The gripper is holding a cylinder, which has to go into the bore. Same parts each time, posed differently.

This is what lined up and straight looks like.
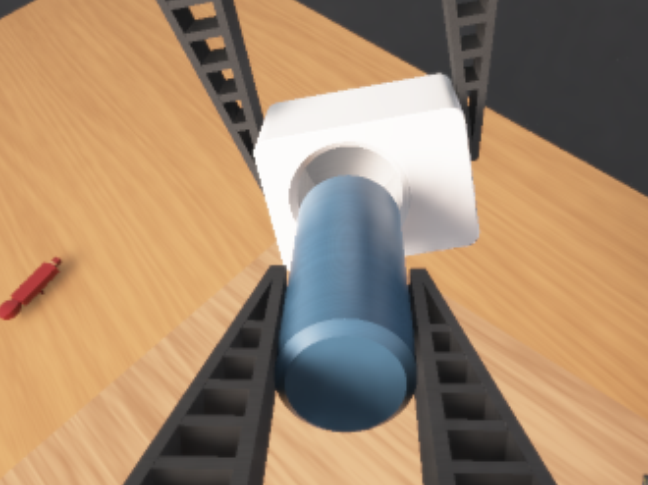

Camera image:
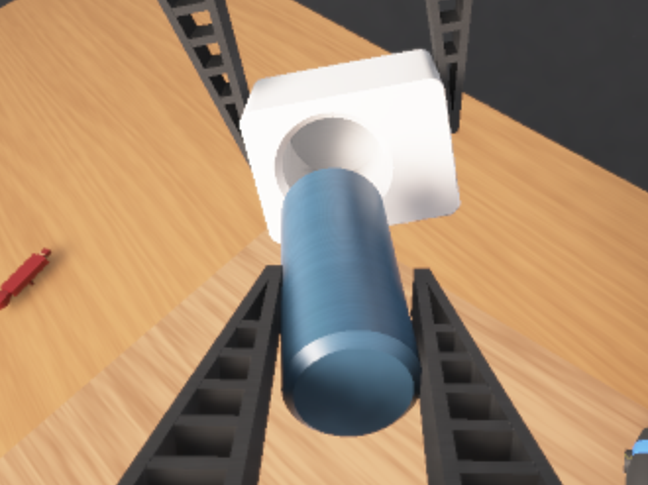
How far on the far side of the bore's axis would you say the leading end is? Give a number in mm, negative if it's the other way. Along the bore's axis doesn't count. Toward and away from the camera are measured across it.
2.0
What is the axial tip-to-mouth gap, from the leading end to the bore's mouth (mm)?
19.8 mm

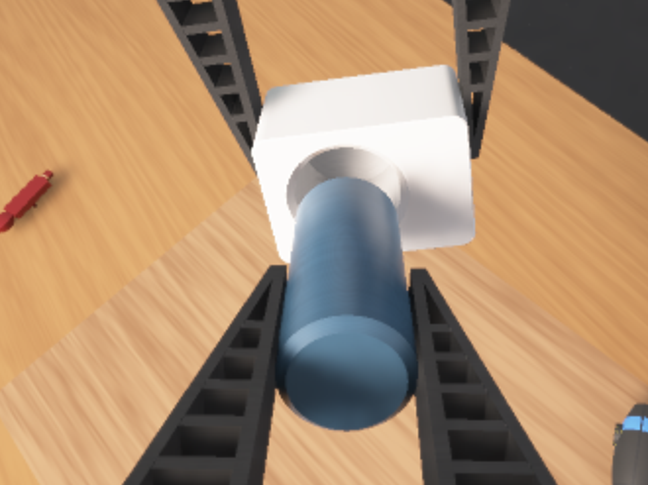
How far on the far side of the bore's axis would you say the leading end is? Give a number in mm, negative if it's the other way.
-0.3
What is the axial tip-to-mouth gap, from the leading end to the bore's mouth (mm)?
10.3 mm

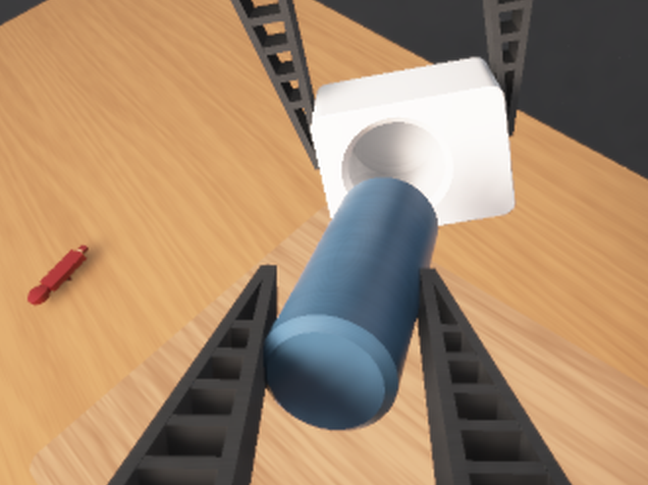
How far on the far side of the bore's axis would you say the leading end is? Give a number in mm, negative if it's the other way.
-0.6
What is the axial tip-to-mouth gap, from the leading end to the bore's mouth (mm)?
30.9 mm

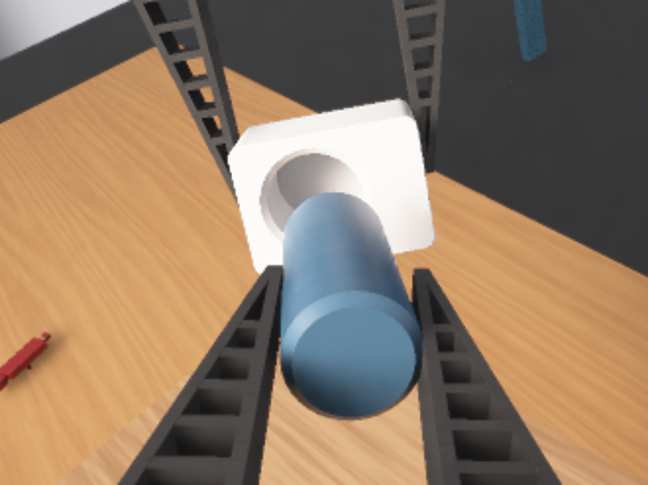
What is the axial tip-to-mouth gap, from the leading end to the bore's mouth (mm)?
28.0 mm

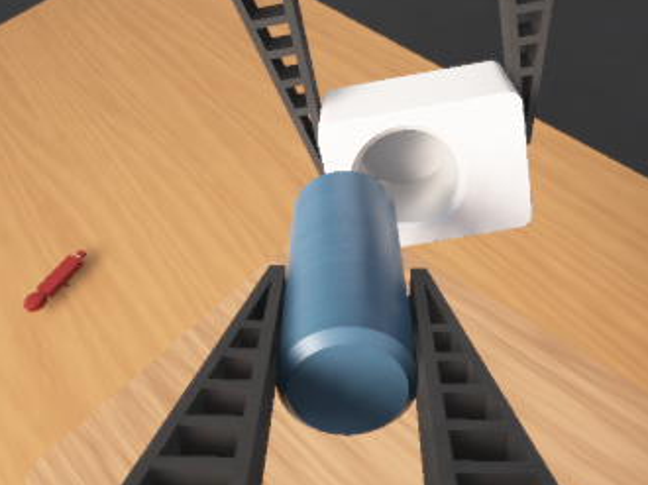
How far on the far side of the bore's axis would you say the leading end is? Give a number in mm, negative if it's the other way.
-1.1
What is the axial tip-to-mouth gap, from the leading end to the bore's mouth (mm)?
18.6 mm
